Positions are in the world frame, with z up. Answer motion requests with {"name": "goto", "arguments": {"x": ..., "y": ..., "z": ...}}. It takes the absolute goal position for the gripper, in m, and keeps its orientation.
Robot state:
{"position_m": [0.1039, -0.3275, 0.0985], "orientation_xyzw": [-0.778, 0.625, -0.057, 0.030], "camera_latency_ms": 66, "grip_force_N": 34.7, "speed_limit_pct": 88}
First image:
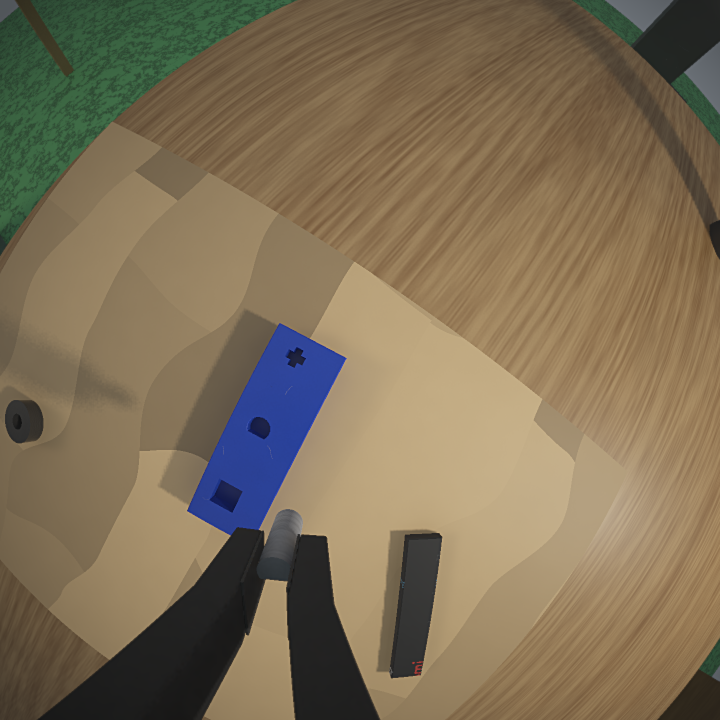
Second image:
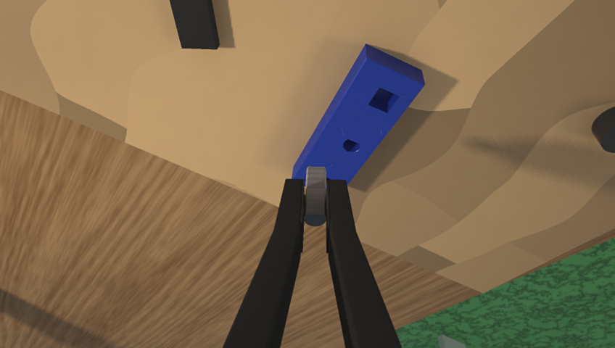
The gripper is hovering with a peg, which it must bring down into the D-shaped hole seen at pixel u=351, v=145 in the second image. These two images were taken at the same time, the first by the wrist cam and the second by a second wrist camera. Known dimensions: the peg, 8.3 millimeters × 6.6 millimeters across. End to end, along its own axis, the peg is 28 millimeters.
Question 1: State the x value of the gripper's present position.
0.1039 m

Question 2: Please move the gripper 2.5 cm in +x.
{"name": "goto", "arguments": {"x": 0.1289, "y": -0.3275, "z": 0.0985}}
